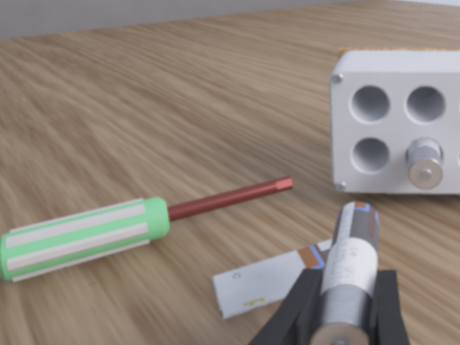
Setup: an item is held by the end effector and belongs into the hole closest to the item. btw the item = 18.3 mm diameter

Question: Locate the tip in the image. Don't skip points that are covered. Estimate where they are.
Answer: [358, 220]

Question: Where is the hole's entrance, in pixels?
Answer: [370, 155]

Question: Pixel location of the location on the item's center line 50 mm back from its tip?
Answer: [345, 309]

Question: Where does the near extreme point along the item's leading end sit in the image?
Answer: [361, 201]

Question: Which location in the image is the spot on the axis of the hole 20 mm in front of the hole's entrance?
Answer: [367, 172]

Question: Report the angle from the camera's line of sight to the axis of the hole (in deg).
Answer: 25.7°

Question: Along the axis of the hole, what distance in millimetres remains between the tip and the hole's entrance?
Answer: 67.4 mm

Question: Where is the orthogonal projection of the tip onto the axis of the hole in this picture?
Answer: [357, 224]

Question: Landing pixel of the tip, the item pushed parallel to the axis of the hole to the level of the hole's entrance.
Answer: [370, 152]

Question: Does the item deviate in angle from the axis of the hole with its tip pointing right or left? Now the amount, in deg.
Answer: left, 1.4°

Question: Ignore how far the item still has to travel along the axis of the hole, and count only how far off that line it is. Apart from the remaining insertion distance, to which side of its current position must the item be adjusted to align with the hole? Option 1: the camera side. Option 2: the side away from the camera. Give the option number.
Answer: 2
